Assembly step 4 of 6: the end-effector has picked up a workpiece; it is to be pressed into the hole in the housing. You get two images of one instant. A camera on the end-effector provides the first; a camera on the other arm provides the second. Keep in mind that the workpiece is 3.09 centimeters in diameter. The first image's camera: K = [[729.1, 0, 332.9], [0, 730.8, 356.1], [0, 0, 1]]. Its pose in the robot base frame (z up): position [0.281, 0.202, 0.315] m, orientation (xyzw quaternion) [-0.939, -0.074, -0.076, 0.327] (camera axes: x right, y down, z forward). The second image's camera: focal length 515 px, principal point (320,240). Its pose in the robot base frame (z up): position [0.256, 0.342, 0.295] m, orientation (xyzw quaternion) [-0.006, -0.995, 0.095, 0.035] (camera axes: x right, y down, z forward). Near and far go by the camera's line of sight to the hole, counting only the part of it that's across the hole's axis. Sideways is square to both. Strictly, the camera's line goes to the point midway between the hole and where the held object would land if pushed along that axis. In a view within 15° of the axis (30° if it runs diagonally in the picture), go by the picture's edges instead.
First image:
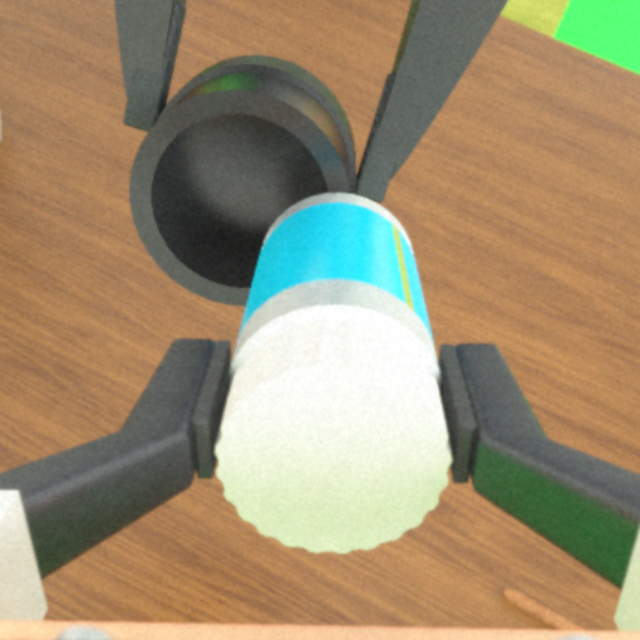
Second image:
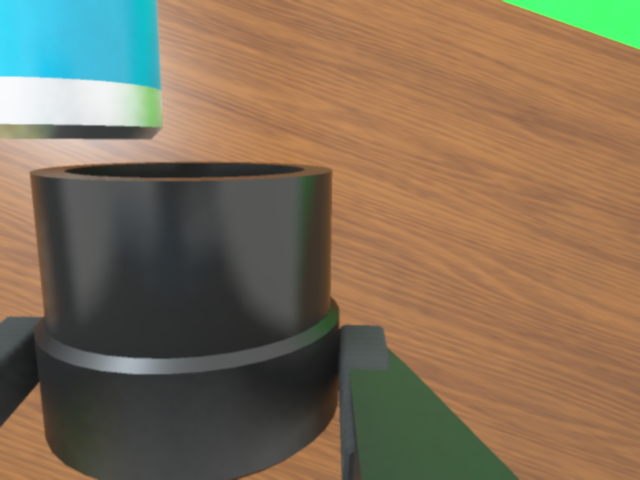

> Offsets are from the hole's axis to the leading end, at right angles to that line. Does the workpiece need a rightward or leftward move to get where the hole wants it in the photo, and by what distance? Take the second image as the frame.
Rightward, 19 mm
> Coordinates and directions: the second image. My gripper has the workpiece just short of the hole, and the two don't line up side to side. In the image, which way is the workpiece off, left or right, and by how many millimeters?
Left, 19 mm
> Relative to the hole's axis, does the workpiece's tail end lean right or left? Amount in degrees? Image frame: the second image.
0°
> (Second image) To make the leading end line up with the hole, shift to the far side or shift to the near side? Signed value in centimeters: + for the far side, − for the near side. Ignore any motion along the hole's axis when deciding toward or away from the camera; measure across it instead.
-1.2
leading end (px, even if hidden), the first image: (336,264)
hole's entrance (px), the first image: (240,206)
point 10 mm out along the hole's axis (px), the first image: (234,222)
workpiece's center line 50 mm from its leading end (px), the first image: (334,398)
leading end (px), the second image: (65,138)
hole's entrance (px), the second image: (190,168)
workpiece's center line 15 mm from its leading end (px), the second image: (57,42)
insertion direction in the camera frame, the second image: [-0.01, 0.98, 0.20]
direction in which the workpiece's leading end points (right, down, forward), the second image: [-0.01, 0.98, 0.19]
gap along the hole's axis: 0.4 cm
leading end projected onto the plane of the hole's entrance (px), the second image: (68,165)
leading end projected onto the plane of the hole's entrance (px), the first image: (336,256)
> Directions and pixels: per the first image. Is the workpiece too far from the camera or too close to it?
Too far from the camera, by 7 mm.
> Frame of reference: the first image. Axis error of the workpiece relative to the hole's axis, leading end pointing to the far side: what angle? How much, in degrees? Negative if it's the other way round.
0
